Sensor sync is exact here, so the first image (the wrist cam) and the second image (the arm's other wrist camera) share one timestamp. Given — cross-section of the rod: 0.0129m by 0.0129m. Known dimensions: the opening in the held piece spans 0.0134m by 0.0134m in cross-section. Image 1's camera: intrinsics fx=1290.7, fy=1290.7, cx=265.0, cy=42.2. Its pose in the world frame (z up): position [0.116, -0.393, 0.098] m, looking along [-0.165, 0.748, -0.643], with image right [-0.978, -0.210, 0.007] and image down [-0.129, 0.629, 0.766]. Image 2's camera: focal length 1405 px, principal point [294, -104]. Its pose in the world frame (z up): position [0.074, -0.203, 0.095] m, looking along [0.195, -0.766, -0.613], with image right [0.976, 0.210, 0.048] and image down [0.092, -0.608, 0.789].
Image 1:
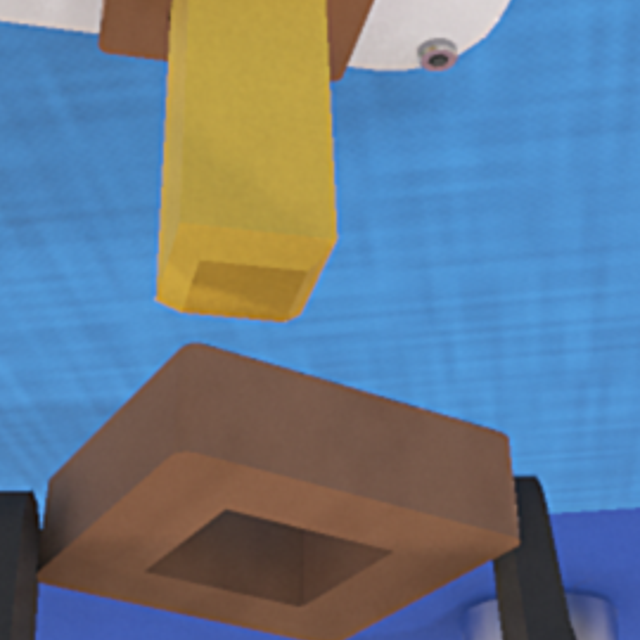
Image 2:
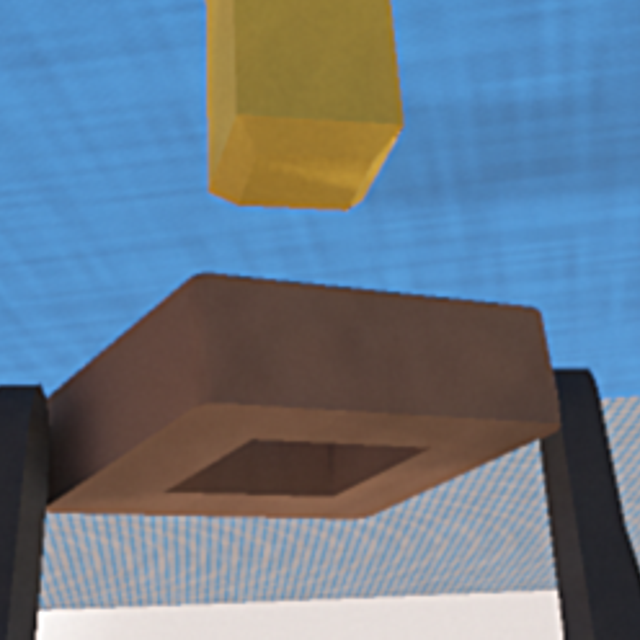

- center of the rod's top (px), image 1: [243, 292]
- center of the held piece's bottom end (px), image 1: [269, 458]
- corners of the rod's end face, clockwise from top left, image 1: [199, 260], [308, 271], [283, 322], [181, 312]
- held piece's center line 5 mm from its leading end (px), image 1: [267, 522]
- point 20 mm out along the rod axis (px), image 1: [242, 537]
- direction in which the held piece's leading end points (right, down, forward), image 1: [0.03, -0.74, 0.68]
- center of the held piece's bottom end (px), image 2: [285, 354]
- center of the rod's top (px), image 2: [304, 183]
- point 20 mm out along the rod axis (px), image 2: [319, 449]
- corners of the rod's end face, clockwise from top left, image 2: [258, 153], [374, 159], [346, 211], [237, 205]
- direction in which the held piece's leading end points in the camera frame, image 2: [-0.09, -0.81, 0.57]
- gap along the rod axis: 13.6 mm
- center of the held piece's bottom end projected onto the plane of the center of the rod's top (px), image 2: [277, 178]
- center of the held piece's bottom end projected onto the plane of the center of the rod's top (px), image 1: [268, 298]
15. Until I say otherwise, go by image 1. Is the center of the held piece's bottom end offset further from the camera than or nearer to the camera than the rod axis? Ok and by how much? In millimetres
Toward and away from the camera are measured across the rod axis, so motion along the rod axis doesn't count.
further, 1.1 mm
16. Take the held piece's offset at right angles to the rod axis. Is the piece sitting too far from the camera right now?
Yes
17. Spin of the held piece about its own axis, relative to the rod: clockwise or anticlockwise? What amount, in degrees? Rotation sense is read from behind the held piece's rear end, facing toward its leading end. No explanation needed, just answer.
clockwise, 16 deg
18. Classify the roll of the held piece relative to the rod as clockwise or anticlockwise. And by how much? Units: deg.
clockwise, 16 deg
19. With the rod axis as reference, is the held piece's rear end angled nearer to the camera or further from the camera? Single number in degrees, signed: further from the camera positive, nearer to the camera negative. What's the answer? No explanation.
-3
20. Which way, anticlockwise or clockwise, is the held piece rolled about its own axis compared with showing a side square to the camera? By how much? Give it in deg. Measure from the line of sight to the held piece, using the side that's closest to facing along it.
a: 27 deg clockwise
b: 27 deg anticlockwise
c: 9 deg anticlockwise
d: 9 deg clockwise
a
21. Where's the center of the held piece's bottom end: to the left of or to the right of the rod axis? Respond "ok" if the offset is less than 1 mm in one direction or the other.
right
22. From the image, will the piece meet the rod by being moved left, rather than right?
Yes
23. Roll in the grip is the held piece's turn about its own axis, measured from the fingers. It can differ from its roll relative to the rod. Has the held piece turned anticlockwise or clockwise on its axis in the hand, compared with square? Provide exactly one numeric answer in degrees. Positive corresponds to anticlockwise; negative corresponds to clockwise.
-29
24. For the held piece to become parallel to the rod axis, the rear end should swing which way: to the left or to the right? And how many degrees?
right, 2 deg
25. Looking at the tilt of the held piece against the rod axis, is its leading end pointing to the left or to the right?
right
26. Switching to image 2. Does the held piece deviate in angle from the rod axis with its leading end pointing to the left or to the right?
left
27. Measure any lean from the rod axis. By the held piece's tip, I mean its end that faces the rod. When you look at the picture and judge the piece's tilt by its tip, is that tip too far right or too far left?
The tip is too far left.
